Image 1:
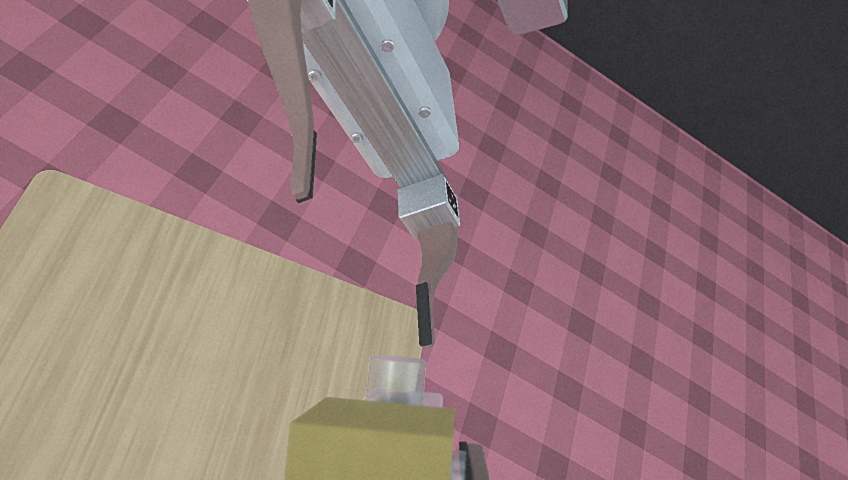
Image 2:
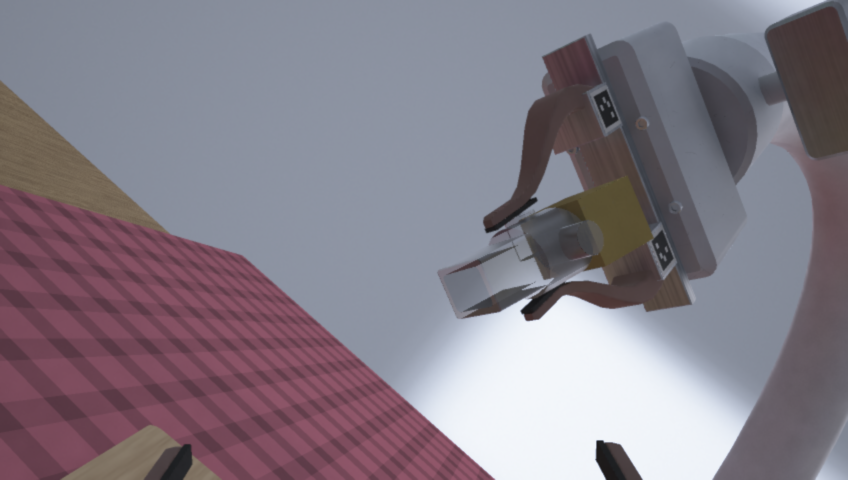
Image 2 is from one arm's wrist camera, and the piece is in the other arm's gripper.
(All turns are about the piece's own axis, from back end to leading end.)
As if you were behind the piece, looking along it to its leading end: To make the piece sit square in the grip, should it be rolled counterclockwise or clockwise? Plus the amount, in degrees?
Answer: counterclockwise, 5 degrees

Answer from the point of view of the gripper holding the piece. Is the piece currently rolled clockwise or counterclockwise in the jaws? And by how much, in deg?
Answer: clockwise, 5 degrees

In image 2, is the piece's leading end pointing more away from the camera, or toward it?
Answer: toward

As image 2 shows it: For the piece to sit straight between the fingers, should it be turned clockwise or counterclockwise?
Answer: clockwise
